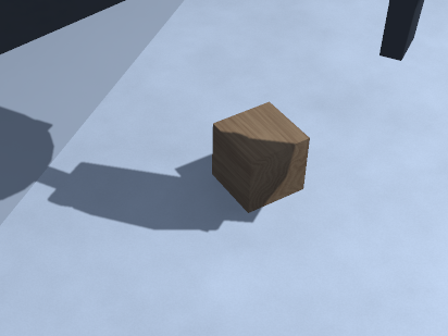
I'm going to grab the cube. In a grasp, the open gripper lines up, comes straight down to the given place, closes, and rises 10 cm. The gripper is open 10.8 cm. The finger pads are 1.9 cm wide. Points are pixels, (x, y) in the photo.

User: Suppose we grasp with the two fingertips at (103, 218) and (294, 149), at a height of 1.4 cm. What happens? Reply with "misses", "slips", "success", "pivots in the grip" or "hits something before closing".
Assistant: success
